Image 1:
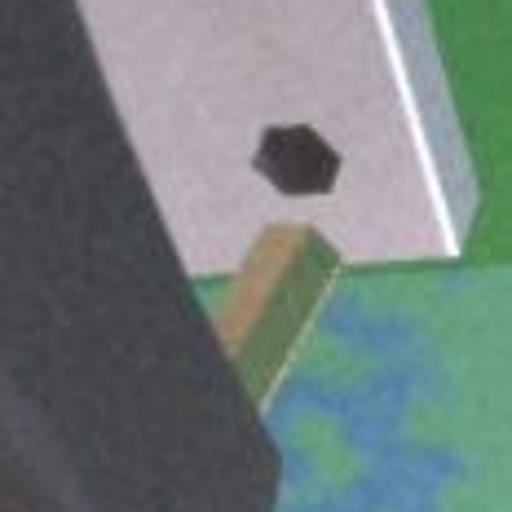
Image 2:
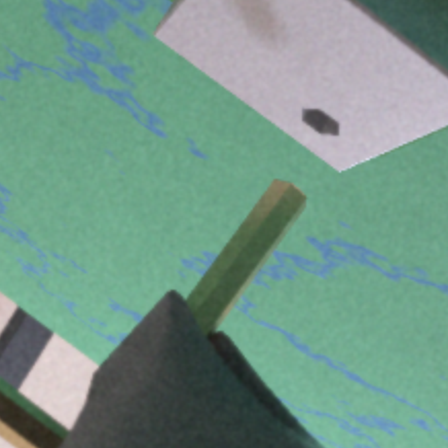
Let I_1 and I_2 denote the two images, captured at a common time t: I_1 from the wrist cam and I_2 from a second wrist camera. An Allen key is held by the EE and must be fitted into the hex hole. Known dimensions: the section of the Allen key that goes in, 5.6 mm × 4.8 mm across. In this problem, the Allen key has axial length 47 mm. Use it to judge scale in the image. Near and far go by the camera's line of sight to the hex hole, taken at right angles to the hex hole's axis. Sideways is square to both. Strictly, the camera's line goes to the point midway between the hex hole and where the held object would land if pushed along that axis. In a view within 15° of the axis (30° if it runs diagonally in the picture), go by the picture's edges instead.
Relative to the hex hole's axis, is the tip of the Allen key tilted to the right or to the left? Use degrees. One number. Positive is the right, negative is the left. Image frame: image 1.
3
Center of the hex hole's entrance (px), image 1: (295, 160)
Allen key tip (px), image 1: (300, 253)
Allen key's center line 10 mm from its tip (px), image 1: (246, 346)
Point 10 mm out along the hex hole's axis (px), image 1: (257, 239)
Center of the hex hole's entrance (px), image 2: (320, 122)
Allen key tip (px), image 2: (291, 191)
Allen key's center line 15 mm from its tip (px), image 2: (224, 283)
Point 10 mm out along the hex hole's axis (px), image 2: (282, 185)
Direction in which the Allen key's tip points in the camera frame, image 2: [0.59, -0.79, 0.16]
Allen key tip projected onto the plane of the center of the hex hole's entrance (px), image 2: (325, 134)
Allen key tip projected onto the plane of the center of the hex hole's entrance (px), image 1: (333, 181)
